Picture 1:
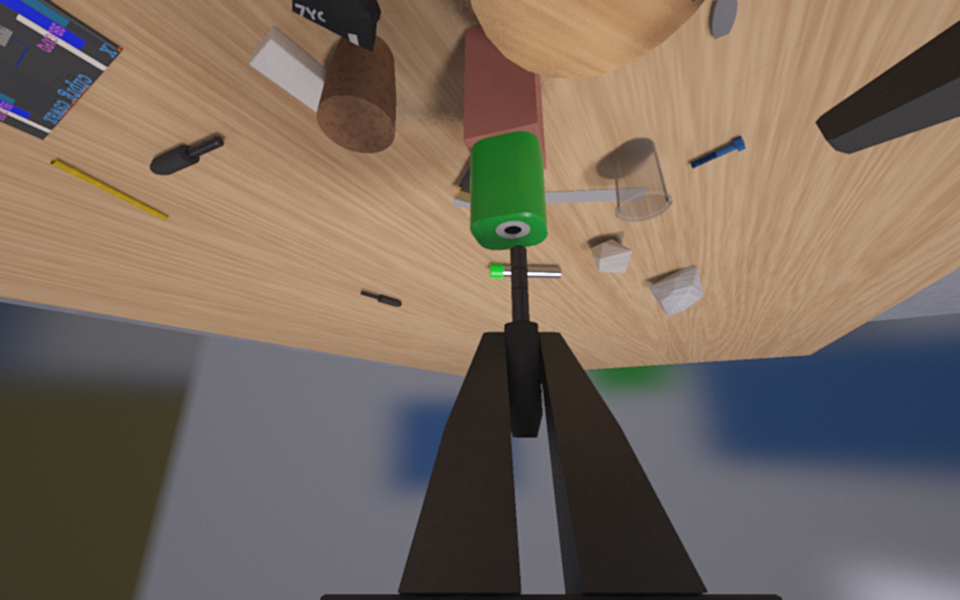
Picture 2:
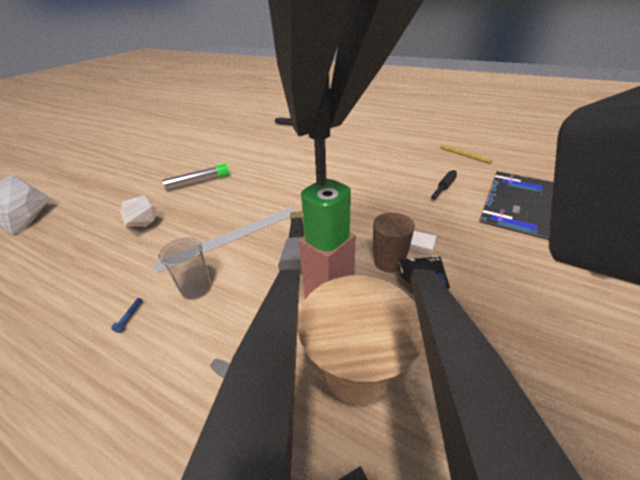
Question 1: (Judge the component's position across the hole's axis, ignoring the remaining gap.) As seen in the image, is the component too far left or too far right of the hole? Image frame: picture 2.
Too far left

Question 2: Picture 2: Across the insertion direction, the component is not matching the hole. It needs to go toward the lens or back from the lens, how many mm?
Toward the lens, 1.7 mm.

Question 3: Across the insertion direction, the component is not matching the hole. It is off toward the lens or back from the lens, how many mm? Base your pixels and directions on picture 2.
Back from the lens, 1.7 mm.

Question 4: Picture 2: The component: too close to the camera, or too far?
Too far
